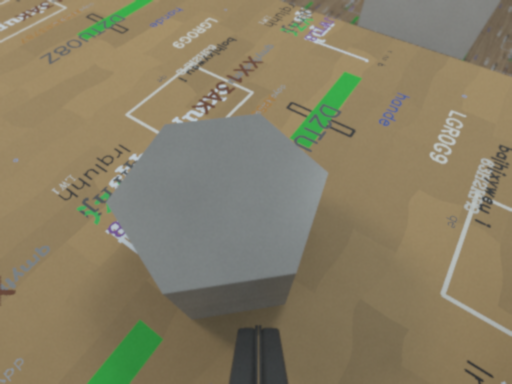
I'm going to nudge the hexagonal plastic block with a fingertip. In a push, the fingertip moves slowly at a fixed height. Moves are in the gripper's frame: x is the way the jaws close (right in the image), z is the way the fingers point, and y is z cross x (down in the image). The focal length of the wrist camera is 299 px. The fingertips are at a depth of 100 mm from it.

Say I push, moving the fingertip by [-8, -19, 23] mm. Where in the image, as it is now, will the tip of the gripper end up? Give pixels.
[236, 254]

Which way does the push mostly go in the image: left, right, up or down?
up

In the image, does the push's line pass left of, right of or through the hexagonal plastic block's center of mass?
Through it

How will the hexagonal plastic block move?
It slides along with almost no turn.
